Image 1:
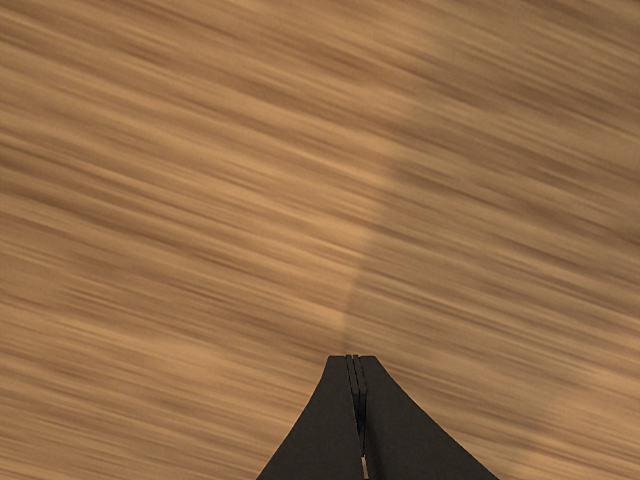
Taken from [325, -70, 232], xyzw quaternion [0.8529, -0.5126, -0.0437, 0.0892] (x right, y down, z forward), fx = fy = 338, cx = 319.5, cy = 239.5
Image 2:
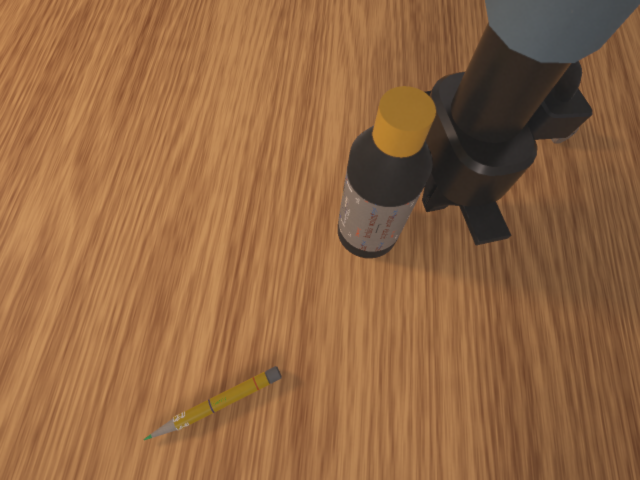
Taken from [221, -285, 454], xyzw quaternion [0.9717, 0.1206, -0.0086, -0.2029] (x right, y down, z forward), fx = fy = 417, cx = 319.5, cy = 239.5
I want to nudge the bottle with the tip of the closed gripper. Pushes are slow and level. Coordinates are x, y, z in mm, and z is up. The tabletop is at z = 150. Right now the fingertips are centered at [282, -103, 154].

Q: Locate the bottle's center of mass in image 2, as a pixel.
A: [380, 191]
